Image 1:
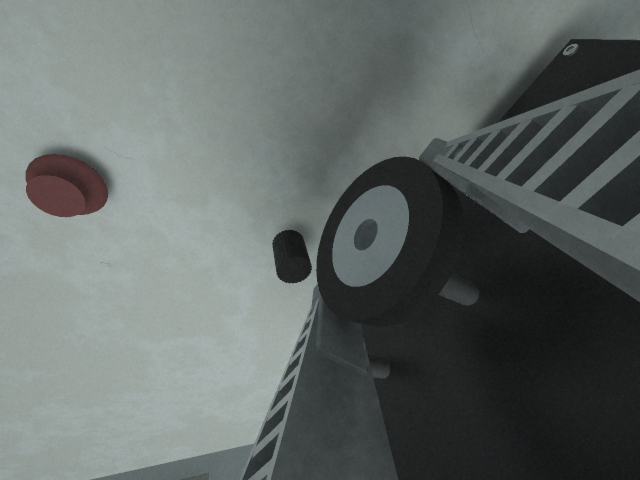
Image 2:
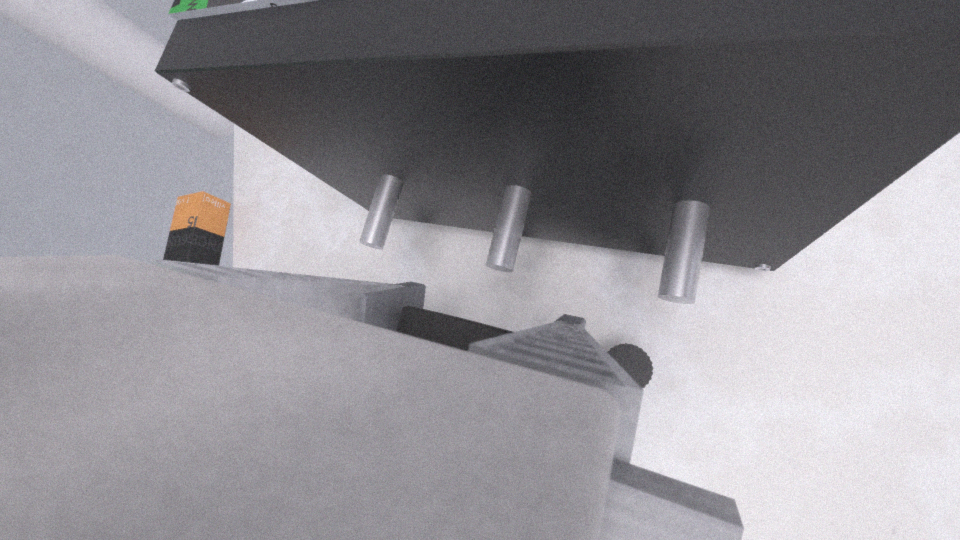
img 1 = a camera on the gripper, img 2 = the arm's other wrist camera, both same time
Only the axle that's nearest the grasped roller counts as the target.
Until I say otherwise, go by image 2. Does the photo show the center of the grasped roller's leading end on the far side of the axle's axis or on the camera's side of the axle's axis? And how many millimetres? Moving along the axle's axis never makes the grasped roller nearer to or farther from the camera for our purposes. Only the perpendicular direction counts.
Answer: far side, 3.8 mm
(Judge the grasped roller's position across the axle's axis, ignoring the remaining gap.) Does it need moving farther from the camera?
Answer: No.
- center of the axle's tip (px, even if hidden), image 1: (423, 274)
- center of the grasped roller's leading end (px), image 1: (387, 244)
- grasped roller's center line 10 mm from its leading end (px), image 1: (365, 234)
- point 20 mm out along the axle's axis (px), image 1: (386, 257)
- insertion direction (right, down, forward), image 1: [0.81, 0.34, 0.48]
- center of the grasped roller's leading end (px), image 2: (478, 325)
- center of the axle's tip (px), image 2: (499, 268)
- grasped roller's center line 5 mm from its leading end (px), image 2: (475, 339)
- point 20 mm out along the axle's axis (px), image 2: (485, 323)
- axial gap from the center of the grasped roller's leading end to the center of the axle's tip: 21.1 mm
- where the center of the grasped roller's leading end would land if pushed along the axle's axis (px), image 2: (493, 268)
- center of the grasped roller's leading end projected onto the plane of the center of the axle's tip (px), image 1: (425, 263)
